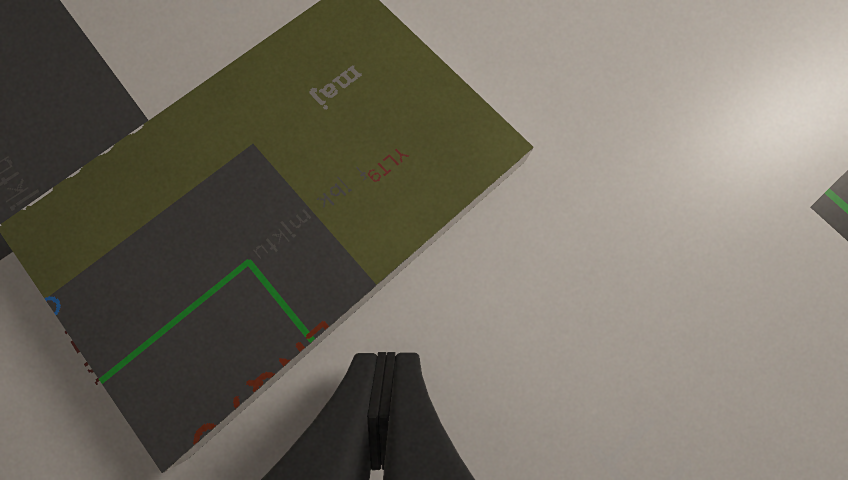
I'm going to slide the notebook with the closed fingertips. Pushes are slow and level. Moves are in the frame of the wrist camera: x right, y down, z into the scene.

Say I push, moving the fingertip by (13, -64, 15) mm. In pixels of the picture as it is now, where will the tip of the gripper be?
(429, 167)

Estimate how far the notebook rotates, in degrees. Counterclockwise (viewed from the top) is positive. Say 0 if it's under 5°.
19
